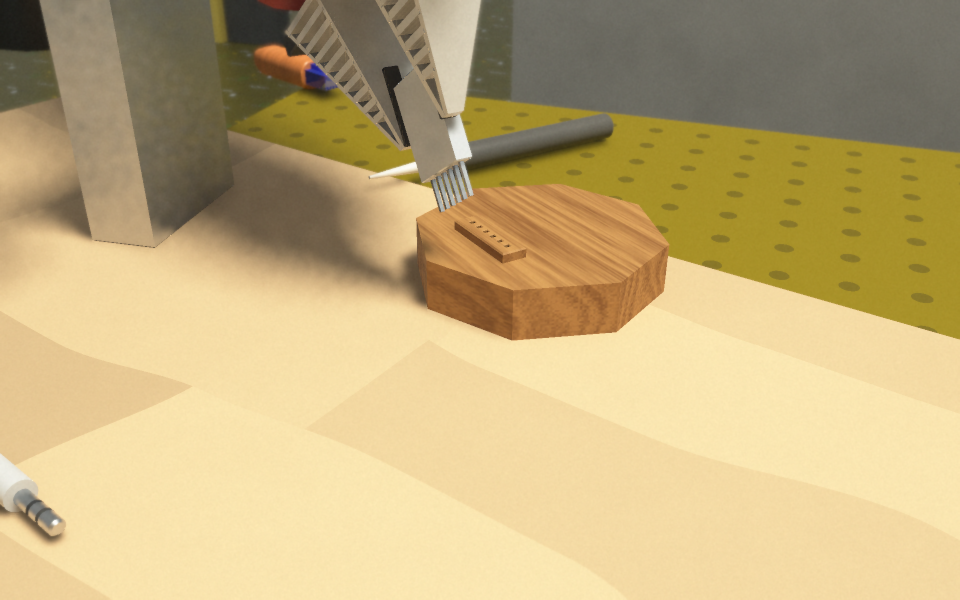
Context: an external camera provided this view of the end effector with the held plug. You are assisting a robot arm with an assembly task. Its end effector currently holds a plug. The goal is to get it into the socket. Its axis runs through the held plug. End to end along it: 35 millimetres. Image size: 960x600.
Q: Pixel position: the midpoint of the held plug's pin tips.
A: [456, 204]

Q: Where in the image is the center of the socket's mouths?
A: [489, 233]

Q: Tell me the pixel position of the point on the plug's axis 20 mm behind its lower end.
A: [433, 128]

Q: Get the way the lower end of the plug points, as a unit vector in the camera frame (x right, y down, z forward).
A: [0.29, 0.96, 0.00]

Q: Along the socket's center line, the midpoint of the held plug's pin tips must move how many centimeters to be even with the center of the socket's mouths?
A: 1.29 cm

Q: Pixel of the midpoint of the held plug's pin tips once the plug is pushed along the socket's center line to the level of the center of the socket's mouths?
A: [456, 249]

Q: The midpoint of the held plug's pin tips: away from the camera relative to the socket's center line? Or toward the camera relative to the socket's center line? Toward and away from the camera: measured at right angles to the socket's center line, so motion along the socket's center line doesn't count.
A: Toward

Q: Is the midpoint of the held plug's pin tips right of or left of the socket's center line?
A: Left

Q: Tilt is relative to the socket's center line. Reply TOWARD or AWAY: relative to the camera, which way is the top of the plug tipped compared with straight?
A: AWAY

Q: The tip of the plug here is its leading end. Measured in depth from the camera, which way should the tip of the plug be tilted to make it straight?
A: Away from the camera

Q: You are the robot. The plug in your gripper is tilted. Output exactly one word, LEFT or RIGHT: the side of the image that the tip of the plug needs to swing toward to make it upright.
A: LEFT

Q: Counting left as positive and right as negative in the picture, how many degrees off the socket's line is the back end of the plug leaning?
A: 17°
